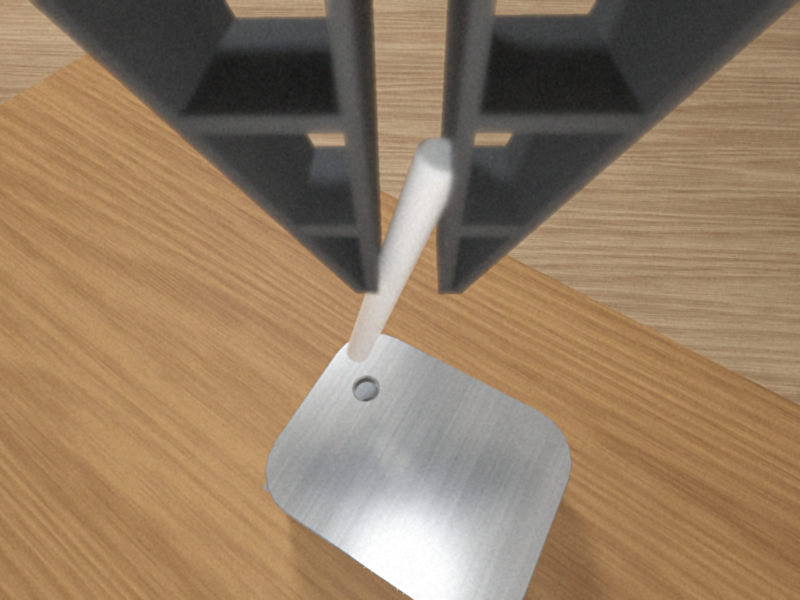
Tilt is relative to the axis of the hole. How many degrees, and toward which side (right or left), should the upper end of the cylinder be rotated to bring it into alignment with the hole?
11° to the left
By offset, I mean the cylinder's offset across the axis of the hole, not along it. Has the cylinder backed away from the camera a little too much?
No
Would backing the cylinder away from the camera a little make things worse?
No
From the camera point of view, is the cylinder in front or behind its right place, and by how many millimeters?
In front, 2.0 mm
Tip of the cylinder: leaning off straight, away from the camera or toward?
Away
